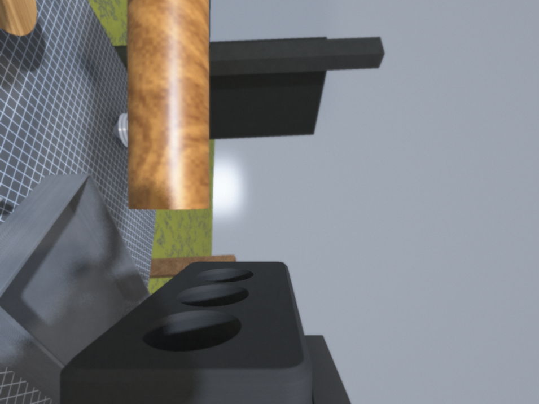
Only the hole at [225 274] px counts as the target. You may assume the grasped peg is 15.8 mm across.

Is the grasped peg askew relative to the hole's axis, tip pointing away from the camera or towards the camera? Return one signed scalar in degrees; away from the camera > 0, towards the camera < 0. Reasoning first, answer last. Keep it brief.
Tip at (170, 208)
30 mm back along its center line: (169, 61)
If it were straight, that would be at (169, 61)
The difference has a component of 0.0 px away from the camera
At about 2.2 px/mm, that's 0.0 / 2.2 = 0.0 mm
Its rear end leans asin(0.0 / 30) = 0° that way
Answer: 0

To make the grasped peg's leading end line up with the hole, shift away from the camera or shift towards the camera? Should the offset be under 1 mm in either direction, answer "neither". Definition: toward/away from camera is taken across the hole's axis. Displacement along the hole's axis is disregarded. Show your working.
Tip at (170, 208), hole at (225, 274)
Gap along the axis ≈ 20.9 mm
Pushed straight in, it lands at (170, 310)
Its miss has a component of 30.9 px towards the camera
Scale that way ≈ 1.13 px/mm
Offset = 30.9 / 1.13 = 27.3 mm
Answer: Away

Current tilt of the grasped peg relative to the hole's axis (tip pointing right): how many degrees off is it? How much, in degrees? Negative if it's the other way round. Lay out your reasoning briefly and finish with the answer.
Tip at (170, 208)
30 mm back along its center line: (169, 61)
If it were straight, that would be at (169, 61)
The difference has a component of 0.2 px left
At about 5.15 px/mm, that's 0.2 / 5.15 = 0.0 mm
Its rear end leans asin(0.0 / 30) = 0° that way
Answer: 0
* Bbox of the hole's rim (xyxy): [196, 268, 253, 282]
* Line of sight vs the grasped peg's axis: 88°
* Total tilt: 0°
